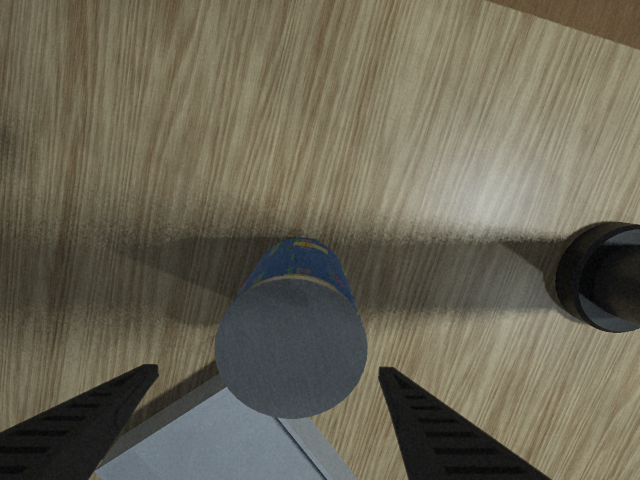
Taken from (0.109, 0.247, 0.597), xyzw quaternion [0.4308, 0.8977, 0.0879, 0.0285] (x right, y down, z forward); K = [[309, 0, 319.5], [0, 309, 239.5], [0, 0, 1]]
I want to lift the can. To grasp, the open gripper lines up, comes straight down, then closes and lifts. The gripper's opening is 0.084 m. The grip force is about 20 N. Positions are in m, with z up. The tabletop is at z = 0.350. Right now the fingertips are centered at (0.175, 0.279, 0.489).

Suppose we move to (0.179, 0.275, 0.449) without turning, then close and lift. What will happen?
A finger hits the can on the way in.

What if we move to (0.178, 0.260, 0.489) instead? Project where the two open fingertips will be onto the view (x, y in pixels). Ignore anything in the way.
(110, 347) and (335, 350)

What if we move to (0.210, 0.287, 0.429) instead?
(186, 358) and (328, 359)
